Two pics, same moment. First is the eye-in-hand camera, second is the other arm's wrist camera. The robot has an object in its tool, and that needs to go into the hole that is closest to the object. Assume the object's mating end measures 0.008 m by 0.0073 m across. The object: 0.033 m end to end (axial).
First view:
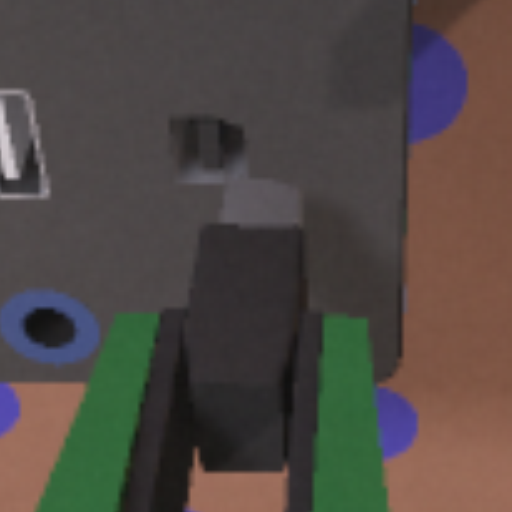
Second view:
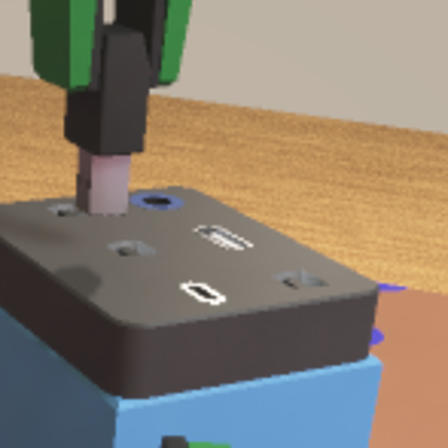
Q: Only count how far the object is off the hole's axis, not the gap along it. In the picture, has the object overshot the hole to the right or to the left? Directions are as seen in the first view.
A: It has overshot to the right.
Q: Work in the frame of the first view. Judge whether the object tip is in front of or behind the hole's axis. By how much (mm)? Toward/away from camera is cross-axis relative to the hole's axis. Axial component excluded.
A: behind, 0.9 mm
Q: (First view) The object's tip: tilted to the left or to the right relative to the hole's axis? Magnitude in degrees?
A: 0 degrees
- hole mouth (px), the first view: (208, 151)
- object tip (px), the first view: (265, 209)
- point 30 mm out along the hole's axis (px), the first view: (175, 334)
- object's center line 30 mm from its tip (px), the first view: (241, 409)
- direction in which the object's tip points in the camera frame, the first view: [-0.06, -0.69, 0.73]
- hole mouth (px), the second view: (131, 248)
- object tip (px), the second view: (99, 210)
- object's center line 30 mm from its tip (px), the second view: (109, 44)
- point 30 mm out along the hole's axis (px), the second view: (143, 87)
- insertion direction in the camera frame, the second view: [-0.05, 0.87, 0.49]
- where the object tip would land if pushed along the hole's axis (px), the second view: (96, 248)
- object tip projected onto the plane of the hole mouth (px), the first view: (270, 169)
